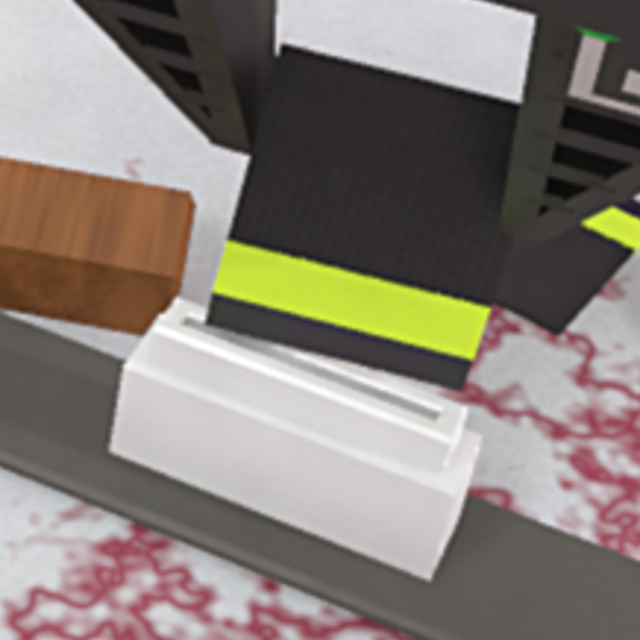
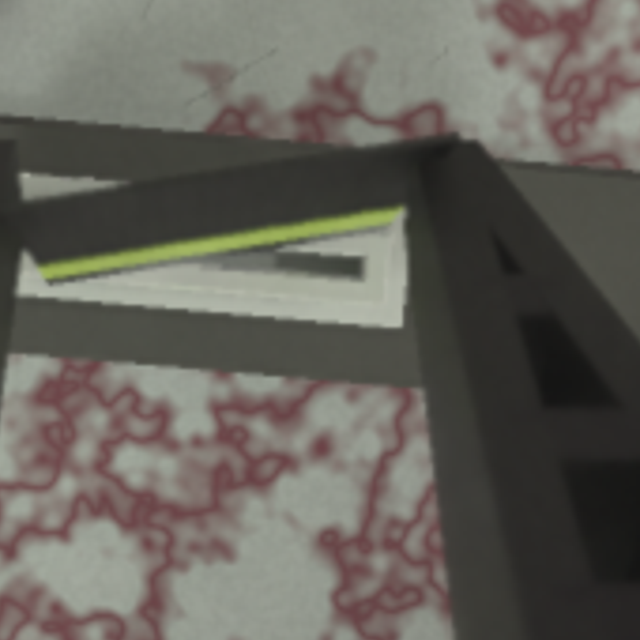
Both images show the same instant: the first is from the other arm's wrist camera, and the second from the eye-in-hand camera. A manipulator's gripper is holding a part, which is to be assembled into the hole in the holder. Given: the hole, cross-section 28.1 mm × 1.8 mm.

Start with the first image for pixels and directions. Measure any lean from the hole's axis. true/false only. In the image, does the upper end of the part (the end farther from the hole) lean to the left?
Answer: false
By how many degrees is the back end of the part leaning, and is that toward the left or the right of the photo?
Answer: 3.2°, toward the right.
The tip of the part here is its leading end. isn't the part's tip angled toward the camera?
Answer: yes
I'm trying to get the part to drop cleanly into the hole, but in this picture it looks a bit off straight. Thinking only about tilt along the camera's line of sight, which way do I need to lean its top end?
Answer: Toward the camera
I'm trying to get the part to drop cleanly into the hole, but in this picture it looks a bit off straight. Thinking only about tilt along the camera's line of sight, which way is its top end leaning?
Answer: Away from the camera
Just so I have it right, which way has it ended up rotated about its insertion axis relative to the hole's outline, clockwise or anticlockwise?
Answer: Anticlockwise
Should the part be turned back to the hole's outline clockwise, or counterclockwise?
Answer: clockwise
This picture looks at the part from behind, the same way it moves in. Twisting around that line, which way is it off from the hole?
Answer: Counterclockwise.
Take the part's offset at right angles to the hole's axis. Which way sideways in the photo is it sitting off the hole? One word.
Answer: right
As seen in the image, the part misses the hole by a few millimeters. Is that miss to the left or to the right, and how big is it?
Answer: To the right, 2 mm
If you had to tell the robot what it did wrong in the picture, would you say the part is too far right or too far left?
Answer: I'd say it's too far right.
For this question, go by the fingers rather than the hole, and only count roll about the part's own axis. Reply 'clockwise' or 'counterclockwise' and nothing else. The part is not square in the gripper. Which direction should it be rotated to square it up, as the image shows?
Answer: clockwise
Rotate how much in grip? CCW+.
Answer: -9.6°
